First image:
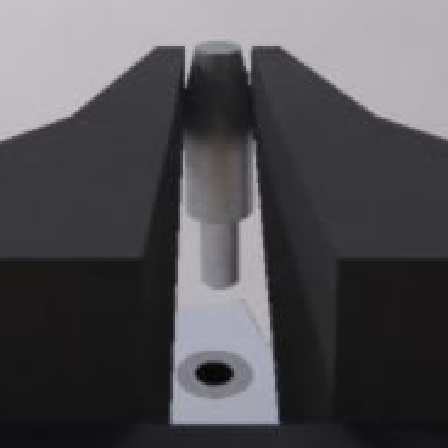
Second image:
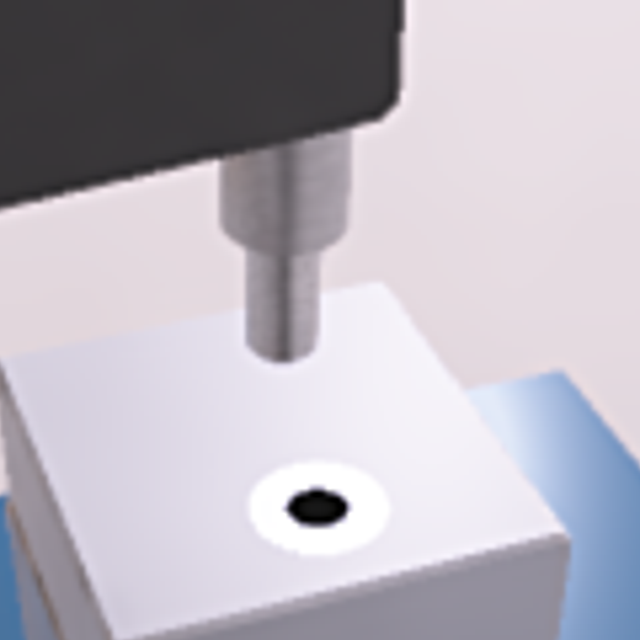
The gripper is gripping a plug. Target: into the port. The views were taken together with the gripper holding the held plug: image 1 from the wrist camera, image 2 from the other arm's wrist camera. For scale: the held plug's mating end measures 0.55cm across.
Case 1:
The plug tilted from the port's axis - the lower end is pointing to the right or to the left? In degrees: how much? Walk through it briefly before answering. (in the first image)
Lower end at (220, 282)
30 mm back along its center line: (218, 74)
If it were straight, that would be at (221, 75)
The difference has a component of 3.1 px to the left
At about 7.63 px/mm, that's 3.1 / 7.63 = 0.4 mm
Its top leans asin(0.4 / 30) = 1° that way, so its lower end points to the right
Answer: Right, 1 degree

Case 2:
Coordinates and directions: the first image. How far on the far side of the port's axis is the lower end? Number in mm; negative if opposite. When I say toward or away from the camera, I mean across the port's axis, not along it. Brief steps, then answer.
The first image: lower end at (220, 282), port at (214, 373)
The second image: lower end at (281, 350), port at (318, 507)
Let g be the gap along the axis, d the offset away from the first image's camera, and s the offset to the right in the first image
s ≈ 0.8 mm
In the first image it looks 11.6 mm out along the axis: 0.81 g + 0.58 d = 11.6
In the second image it looks -2.9 mm across the axis (right is positive): 1.0 d + 0.08 s = -2.9
Solving: g = 16.4 mm, d = -3.0 mm
Answer: -3.0
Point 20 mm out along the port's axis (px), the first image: (214, 248)
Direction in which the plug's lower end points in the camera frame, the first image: [0.01, 0.98, 0.21]
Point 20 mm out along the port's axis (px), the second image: (320, 302)
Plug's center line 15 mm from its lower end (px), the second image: (285, 170)
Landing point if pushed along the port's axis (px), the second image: (283, 515)
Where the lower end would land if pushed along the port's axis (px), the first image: (220, 386)

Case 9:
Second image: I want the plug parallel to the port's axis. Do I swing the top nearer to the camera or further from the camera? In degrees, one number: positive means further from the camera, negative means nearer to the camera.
-1

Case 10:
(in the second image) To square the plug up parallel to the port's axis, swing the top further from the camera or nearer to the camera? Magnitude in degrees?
Nearer, 1 degree
